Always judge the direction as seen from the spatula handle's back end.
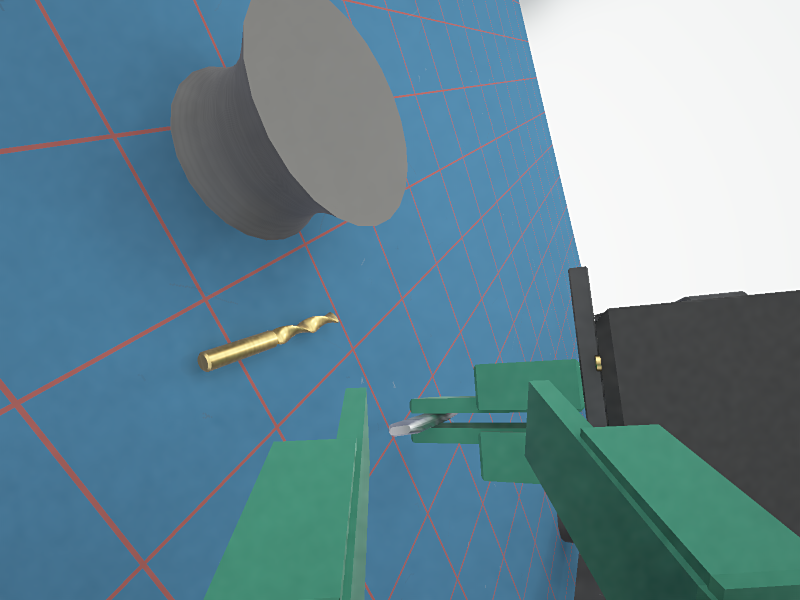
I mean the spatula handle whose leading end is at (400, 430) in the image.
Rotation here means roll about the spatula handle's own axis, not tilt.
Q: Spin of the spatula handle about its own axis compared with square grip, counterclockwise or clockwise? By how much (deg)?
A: clockwise, 7°
